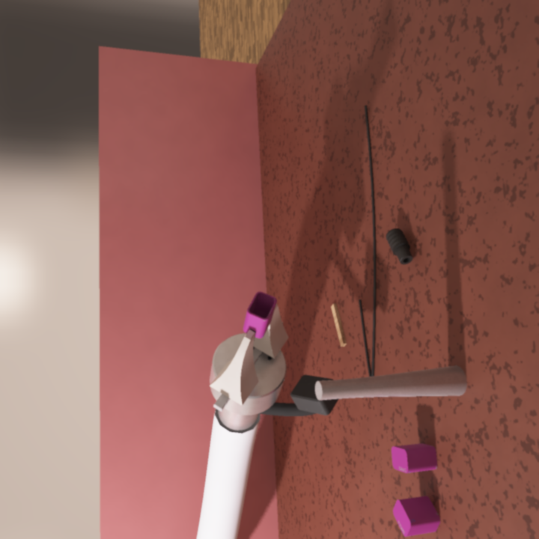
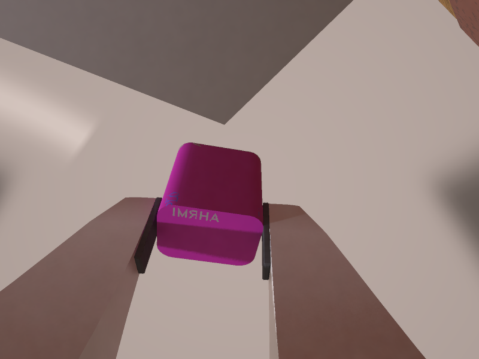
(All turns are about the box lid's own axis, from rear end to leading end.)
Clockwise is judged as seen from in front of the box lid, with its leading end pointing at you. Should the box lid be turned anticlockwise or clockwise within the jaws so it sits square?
clockwise
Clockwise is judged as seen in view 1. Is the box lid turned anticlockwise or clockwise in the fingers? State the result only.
anticlockwise
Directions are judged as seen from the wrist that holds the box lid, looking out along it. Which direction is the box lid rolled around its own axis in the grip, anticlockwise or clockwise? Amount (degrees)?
clockwise, 8 degrees
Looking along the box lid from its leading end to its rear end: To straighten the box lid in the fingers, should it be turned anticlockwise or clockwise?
clockwise
